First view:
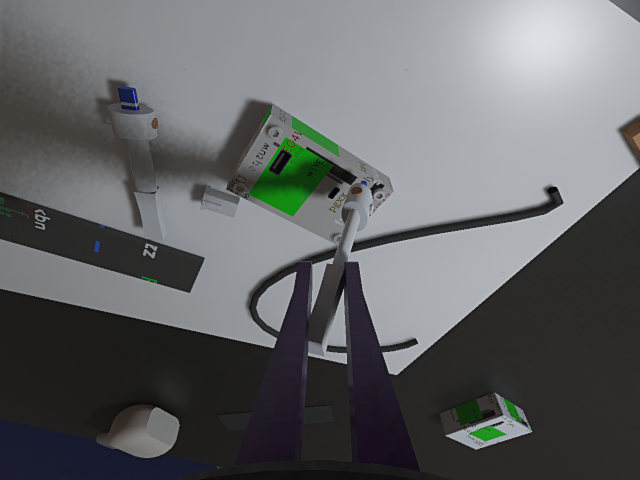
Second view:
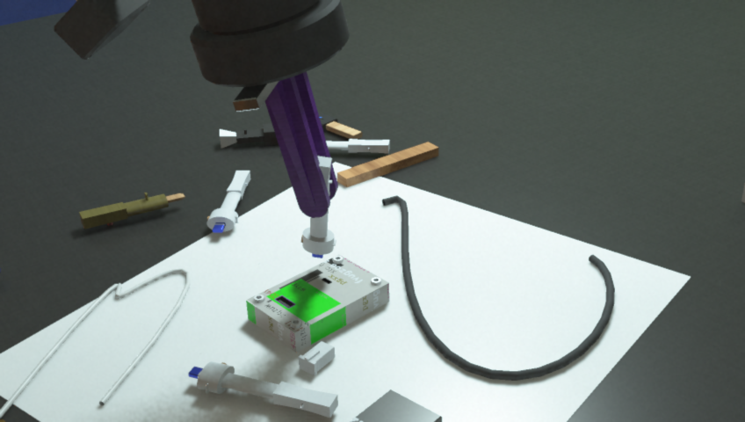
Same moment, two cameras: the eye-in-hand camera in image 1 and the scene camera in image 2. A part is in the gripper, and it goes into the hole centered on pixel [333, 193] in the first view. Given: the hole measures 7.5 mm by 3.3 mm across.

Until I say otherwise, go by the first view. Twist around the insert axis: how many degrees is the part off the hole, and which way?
40°, counterclockwise
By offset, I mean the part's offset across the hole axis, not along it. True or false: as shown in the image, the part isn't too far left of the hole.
True
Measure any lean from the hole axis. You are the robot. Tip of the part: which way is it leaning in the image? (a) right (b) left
a
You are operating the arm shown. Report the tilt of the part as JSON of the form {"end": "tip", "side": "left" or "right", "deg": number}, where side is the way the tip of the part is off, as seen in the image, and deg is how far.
{"end": "tip", "side": "right", "deg": 20}
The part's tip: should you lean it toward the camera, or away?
away
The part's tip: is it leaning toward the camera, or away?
toward
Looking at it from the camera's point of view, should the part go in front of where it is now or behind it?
behind
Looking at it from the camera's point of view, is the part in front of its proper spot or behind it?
front
